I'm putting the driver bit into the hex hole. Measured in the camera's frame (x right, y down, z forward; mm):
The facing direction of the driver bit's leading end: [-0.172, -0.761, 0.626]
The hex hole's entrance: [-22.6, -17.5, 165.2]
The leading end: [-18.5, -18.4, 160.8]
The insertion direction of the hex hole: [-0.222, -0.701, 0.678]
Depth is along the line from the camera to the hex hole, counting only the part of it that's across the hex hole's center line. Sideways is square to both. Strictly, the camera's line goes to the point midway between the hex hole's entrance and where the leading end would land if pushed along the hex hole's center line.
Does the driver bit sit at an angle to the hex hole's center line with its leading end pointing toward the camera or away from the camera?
Toward
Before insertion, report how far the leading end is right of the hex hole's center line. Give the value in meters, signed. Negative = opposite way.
0.0037
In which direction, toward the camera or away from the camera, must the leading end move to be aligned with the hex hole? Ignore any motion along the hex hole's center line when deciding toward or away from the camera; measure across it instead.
Away
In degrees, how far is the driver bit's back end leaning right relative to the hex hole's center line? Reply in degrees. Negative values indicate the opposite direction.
-3
